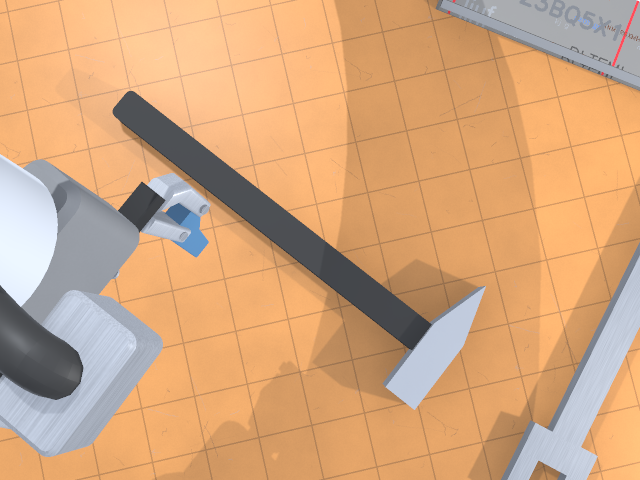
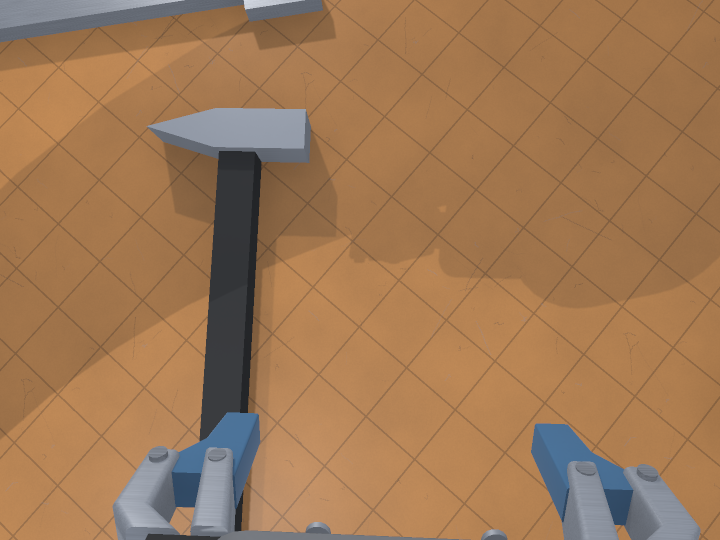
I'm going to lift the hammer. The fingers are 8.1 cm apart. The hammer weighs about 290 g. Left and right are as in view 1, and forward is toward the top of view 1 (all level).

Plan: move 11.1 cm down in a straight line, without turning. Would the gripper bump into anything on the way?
No
